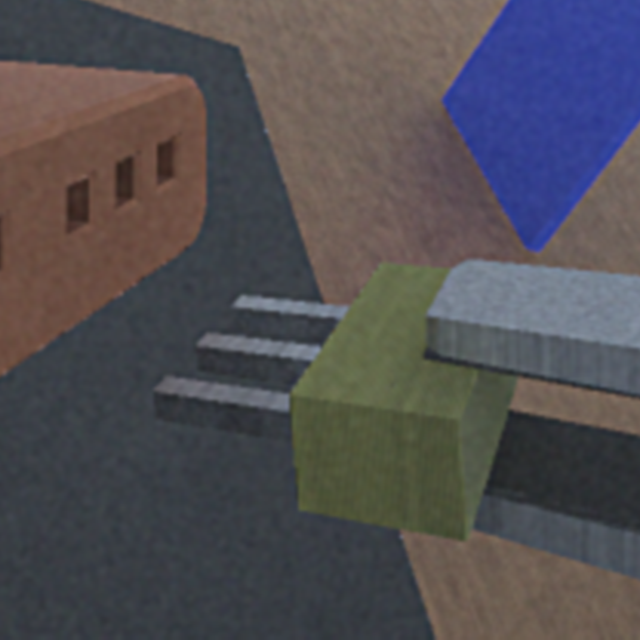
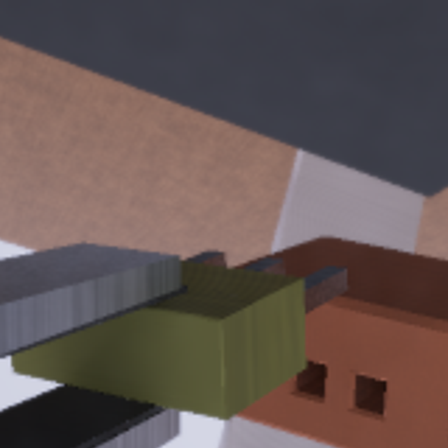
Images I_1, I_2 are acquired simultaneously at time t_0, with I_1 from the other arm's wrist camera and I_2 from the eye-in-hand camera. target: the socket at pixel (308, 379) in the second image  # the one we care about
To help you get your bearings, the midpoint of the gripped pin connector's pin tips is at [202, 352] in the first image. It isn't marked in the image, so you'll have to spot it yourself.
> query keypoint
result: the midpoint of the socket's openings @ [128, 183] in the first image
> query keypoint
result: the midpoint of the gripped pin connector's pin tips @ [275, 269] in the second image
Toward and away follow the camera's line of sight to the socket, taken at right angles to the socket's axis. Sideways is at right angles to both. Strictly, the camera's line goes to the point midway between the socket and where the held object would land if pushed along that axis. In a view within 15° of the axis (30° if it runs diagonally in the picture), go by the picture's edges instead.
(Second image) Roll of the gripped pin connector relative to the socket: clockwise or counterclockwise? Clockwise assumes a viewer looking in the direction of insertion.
Counterclockwise
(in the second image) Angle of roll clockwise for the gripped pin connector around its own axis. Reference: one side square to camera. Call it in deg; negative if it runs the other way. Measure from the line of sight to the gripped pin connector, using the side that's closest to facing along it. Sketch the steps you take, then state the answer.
Across its leading end, its midline runs from [275, 258] to [276, 279]
Square to the camera, that would run from [271, 259] to [280, 279]
So it's rolled about 27° clockwise
So: 27
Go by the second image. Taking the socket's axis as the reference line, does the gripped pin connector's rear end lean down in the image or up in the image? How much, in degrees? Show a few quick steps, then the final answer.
Leading end at [275, 269]
30 mm back along its center line: [152, 328]
If it were straight, that would be at [152, 315]
The difference has a component of 11.1 px down in the image
At about 7.26 px/mm, that's 11.1 / 7.26 = 1.5 mm
Its rear end leans asin(1.5 / 30) = 3° that way, so its leading end points up in the image
So: 3° down
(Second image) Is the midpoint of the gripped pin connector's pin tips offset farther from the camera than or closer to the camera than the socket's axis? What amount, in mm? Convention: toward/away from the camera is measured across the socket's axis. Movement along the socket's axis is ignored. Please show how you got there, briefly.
The second image: leading end at [275, 269], socket at [308, 379]
The first image: leading end at [202, 352], socket at [128, 183]
Let g be the gap along the axis, d the offset away from the second image's camera, and s the offset downward in the second image
s ≈ -19.1 mm
In the second image it looks -3.4 mm out along the axis: 0.6 g + 0.79 d + 0.07 s = -3.4
In the first image it looks 12.9 mm out along the axis: 0.88 g + 0.3 d - 0.36 s = 12.9
Solving: g = 10.4 mm, d = -10.5 mm
So: 10.5 mm closer
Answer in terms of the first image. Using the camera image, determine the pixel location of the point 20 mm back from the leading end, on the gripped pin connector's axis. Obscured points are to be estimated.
[346, 371]
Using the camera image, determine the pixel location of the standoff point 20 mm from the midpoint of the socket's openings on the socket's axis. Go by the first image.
[265, 200]
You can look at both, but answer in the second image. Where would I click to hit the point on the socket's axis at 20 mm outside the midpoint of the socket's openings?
[240, 418]
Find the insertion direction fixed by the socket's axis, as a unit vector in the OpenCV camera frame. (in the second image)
[0.43, -0.03, 0.90]
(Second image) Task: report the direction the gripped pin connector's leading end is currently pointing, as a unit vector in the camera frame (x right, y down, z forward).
[0.44, -0.10, 0.89]
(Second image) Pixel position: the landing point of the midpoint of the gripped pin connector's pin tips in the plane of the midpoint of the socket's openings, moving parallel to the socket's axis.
[309, 256]
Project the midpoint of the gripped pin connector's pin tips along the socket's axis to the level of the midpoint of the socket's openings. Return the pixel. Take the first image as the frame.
[134, 338]
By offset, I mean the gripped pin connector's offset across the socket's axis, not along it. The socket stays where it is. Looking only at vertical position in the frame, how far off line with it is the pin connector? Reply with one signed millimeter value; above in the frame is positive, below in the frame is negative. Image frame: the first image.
-19.6 mm
